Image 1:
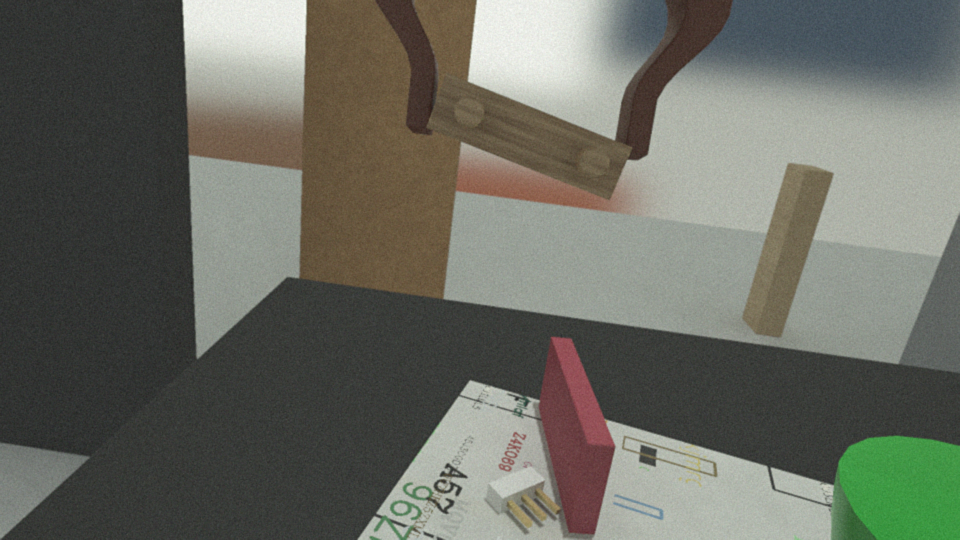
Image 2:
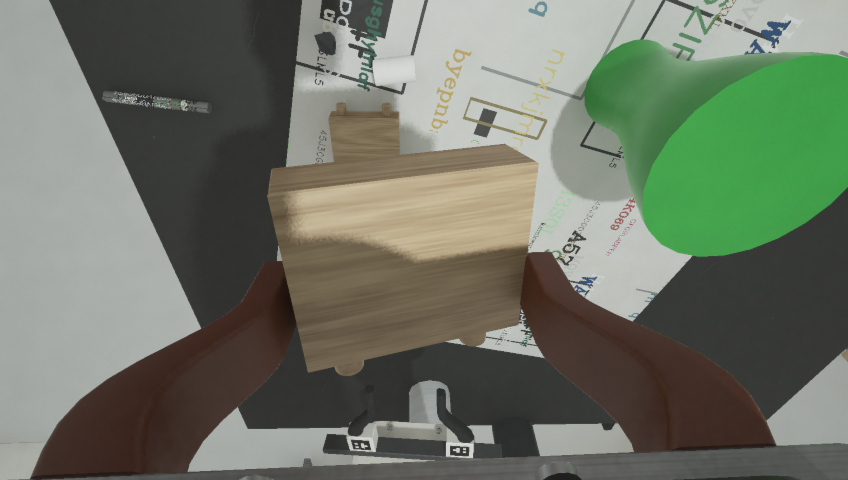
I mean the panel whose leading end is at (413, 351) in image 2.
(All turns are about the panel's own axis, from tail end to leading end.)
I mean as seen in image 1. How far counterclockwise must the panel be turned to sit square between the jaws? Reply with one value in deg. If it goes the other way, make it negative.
+14
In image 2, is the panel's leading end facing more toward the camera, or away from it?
away
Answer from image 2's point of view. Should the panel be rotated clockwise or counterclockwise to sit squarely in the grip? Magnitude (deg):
clockwise, 14°
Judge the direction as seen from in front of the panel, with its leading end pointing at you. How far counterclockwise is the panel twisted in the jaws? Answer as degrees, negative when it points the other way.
-14
